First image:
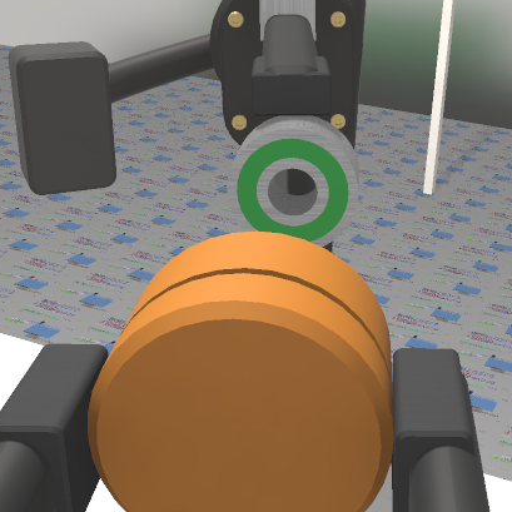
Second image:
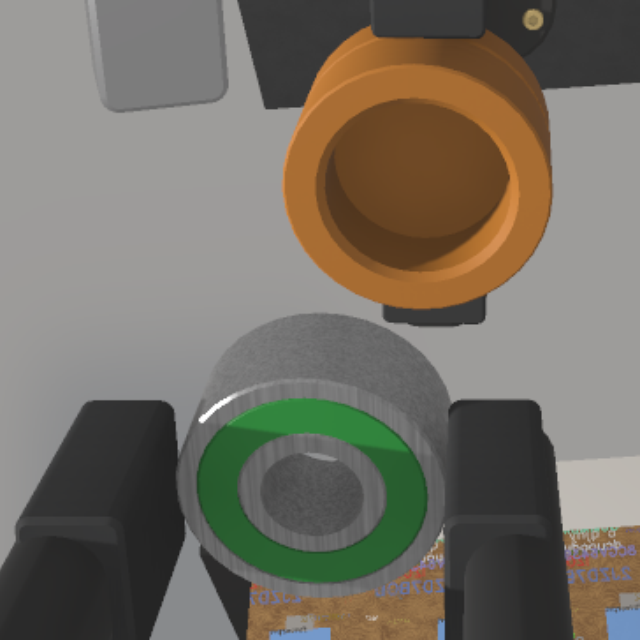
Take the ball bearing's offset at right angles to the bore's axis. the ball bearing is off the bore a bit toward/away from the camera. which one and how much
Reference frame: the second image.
away, 1 mm

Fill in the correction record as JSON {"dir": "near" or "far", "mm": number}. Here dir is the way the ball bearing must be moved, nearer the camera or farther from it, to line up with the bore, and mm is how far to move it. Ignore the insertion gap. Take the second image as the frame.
{"dir": "near", "mm": 1}

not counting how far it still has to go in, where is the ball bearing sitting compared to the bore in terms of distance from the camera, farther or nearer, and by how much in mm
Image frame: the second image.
farther, 1 mm

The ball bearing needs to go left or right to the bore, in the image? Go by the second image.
Right
